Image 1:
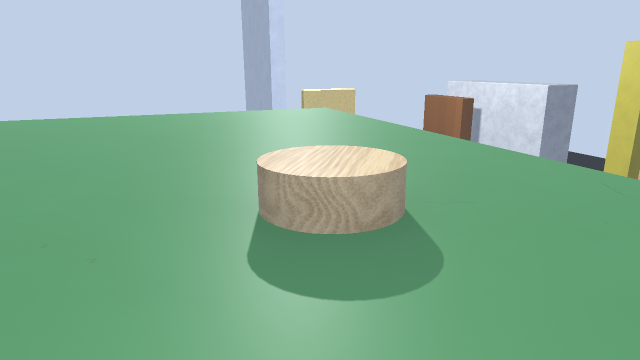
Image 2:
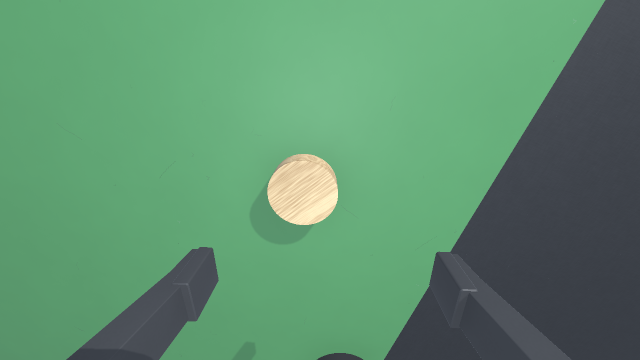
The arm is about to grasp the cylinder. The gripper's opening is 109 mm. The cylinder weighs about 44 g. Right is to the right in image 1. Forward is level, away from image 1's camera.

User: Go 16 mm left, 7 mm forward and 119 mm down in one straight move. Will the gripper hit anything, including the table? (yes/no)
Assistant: no
